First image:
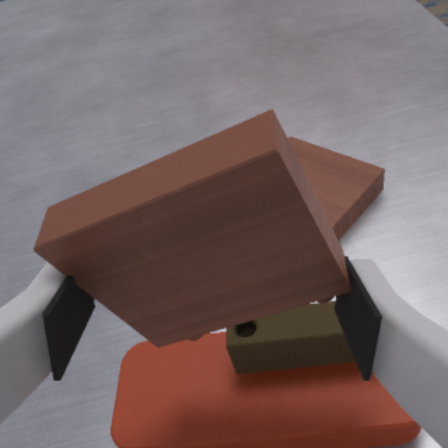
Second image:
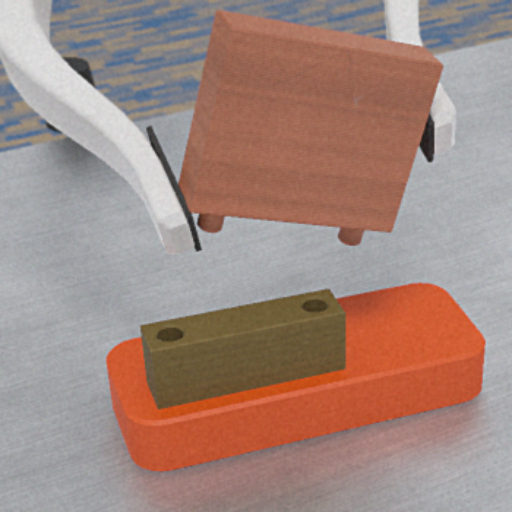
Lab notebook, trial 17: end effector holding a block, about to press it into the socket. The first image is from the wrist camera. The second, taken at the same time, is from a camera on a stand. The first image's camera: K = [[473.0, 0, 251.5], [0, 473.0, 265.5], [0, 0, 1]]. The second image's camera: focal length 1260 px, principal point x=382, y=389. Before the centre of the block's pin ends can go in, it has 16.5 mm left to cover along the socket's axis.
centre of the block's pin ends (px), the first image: x=258, y=313
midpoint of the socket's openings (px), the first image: x=306, y=320
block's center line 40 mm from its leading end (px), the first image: x=173, y=213
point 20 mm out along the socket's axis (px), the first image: x=301, y=277
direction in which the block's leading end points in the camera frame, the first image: [0.43, 0.56, 0.71]
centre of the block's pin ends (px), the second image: x=280, y=235
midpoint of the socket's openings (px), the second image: x=243, y=317
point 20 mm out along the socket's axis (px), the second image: x=239, y=245
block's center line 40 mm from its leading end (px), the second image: x=322, y=76
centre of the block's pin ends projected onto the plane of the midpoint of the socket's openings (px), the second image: x=282, y=293
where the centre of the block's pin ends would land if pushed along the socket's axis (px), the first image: x=266, y=346

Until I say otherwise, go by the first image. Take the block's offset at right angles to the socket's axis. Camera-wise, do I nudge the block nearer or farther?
farther

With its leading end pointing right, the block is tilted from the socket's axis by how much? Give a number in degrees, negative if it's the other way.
17

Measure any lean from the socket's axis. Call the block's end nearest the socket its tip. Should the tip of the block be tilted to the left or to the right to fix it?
The tip should be tilted to the left.
